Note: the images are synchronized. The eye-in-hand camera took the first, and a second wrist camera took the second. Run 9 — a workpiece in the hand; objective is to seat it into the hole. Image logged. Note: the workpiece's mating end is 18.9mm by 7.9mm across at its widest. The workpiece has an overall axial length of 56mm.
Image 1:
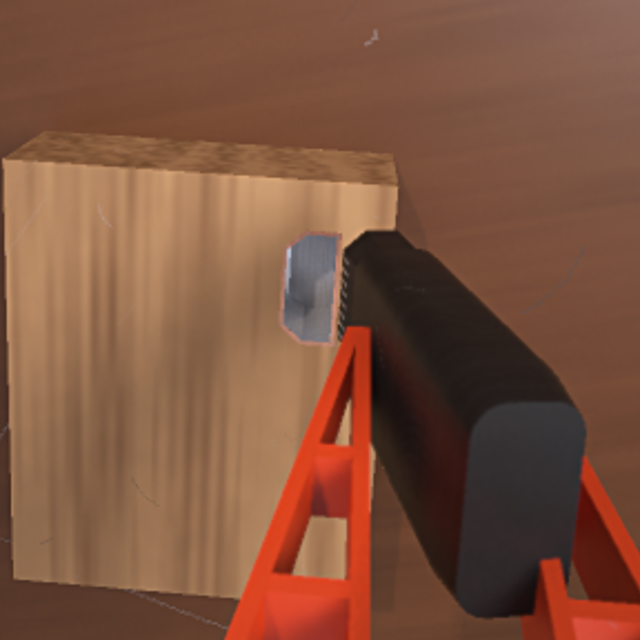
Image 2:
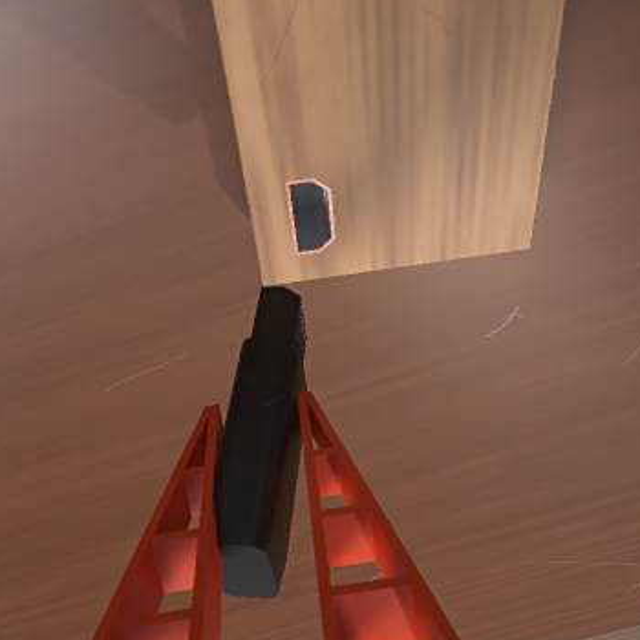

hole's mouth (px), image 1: x=309, y=288
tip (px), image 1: x=366, y=292
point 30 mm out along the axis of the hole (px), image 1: x=299, y=371
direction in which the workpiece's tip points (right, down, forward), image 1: [-0.17, -0.20, 0.97]
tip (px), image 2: x=285, y=316
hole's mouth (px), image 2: x=311, y=217
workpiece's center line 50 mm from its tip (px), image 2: x=247, y=539
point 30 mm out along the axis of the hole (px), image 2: x=328, y=308
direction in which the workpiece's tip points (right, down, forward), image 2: [0.10, -0.73, 0.68]
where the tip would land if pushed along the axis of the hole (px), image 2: x=278, y=252
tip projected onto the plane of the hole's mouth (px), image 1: x=364, y=243

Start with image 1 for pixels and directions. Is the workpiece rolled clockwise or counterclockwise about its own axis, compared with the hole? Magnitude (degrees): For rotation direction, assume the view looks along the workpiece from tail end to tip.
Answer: 0 deg

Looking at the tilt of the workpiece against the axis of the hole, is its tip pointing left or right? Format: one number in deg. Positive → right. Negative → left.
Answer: -13

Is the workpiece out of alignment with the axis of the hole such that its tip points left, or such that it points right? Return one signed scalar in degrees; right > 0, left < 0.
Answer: -13

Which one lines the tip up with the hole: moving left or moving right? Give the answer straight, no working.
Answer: left

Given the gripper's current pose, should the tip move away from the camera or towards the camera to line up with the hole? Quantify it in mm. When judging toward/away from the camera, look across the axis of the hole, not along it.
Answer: away, 9 mm

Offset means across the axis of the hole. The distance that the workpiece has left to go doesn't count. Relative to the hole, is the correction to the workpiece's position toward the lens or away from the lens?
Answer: Away from the lens

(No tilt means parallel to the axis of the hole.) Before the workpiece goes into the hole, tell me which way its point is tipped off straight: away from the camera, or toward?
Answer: Away

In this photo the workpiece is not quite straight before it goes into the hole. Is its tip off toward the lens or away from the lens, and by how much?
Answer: Away from the lens, 3°

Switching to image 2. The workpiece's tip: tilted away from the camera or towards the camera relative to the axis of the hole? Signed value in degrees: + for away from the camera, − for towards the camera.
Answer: -3

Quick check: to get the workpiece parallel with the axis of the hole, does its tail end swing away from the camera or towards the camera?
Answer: towards

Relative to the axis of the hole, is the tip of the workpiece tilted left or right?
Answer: right
